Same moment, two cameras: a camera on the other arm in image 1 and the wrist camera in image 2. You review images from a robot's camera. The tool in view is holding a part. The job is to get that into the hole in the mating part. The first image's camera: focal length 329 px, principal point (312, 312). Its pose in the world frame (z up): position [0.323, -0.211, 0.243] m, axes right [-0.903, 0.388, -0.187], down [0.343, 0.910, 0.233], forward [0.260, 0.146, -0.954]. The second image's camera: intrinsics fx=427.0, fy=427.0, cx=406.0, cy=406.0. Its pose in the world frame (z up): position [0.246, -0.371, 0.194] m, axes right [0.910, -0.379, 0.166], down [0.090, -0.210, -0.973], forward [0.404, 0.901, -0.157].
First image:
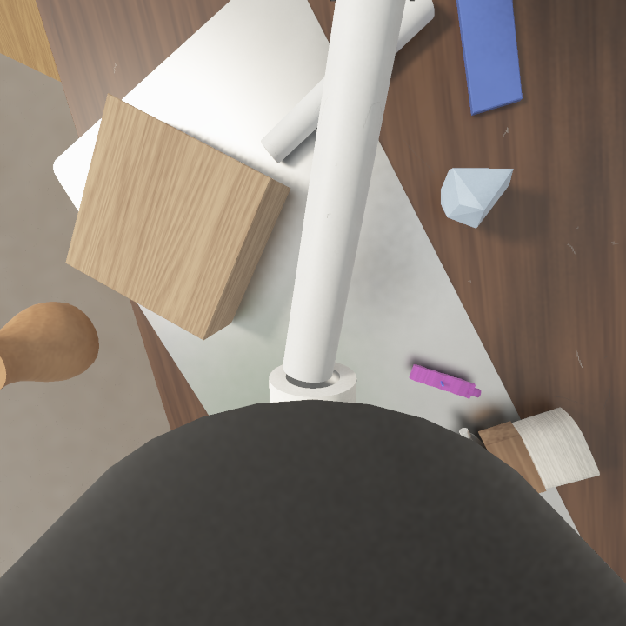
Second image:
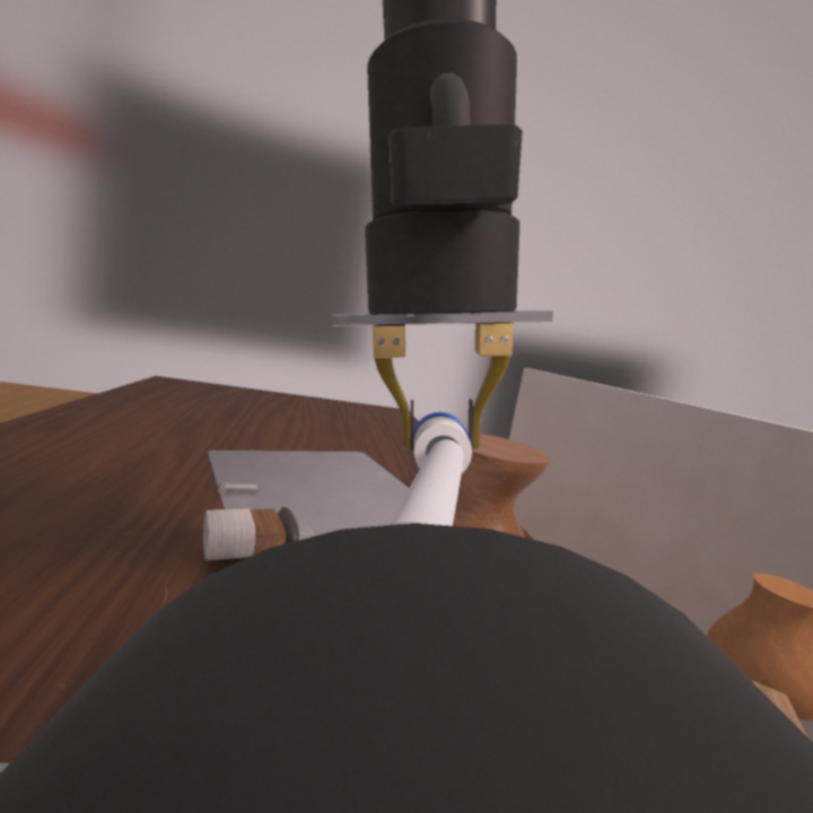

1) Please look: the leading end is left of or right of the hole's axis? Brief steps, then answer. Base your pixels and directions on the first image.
Leading end at (307, 369), hole at (312, 375)
Gap along the axis ≈ 1.6 mm
Pushed straight in, it lands at (307, 373)
Its miss has a component of 5.2 px left
Scale that way ≈ 2.76 px/mm
Offset = 5.2 / 2.76 = 1.9 mm
So: left
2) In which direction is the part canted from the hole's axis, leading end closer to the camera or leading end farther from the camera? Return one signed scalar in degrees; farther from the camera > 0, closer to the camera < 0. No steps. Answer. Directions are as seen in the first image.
+3
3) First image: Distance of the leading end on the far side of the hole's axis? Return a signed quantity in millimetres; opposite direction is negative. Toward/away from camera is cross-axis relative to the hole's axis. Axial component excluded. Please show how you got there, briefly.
The first image: leading end at (307, 369), hole at (312, 375)
The second image: leading end at (446, 456), hole at (443, 452)
Let g be the gap along the axis, d the offset away from the first image's camera, and s the offset to the right in the first image
s ≈ -1.9 mm
In the first image it looks 2.2 mm out along the axis: 0.91 g + 0.42 d = 2.2
In the second image it looks 2.5 mm out along the axis: 0.26 g + 0.94 d - 0.23 s = 2.5
Solving: g = 1.6 mm, d = 1.7 mm
So: +1.7
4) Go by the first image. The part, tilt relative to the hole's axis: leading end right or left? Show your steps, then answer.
Leading end at (307, 369)
50 mm back along its center line: (331, 229)
If it were straight, that would be at (307, 227)
The difference has a component of 23.5 px right
At about 3.09 px/mm, that's 23.5 / 3.09 = 7.6 mm
Its back end leans asin(7.6 / 50) = 9° that way, so its leading end points left
So: left
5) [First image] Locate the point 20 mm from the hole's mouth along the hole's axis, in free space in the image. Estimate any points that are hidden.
(313, 322)
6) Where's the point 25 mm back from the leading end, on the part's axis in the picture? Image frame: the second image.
(442, 467)
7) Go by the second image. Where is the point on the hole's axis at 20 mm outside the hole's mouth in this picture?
(445, 462)
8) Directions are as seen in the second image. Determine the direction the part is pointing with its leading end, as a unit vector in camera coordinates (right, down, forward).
[0.17, -0.10, 0.98]
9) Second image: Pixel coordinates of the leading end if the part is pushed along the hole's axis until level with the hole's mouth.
(446, 455)
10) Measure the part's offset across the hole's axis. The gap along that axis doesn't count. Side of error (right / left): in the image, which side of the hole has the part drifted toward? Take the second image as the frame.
Right
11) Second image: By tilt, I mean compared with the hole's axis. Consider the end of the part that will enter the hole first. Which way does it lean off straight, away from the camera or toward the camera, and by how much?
Away from the camera, 5°
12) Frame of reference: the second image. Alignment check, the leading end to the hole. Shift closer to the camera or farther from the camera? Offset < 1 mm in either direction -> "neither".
closer
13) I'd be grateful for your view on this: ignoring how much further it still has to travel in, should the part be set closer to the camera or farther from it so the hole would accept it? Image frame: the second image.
closer
